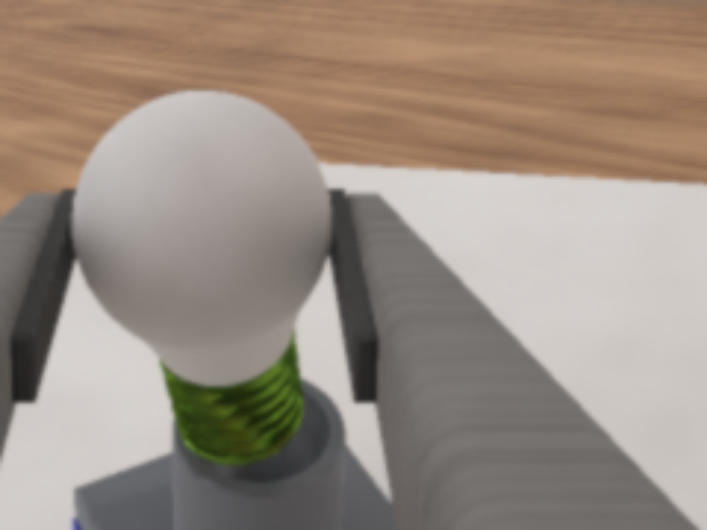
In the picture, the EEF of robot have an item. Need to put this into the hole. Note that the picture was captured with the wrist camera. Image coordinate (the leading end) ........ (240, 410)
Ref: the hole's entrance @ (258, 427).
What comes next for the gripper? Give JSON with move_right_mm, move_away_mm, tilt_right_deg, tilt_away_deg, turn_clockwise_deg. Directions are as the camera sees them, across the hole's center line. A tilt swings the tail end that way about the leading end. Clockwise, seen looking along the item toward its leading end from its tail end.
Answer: {"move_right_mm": 2.4, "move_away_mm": -1.0, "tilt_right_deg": 7, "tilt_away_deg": 11, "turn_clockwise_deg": 0}
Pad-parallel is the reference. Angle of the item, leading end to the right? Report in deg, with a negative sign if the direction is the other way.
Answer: 7
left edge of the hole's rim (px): (187, 426)
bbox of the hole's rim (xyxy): [187, 377, 329, 482]
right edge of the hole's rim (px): (329, 428)
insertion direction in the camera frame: [0.00, 0.90, 0.44]
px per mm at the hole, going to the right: 7.9
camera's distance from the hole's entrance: 18.9 cm
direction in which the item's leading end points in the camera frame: [0.12, 0.79, 0.60]
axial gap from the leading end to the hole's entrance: 1.9 mm
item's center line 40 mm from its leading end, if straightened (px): (240, 144)
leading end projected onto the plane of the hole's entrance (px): (240, 421)
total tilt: 13°
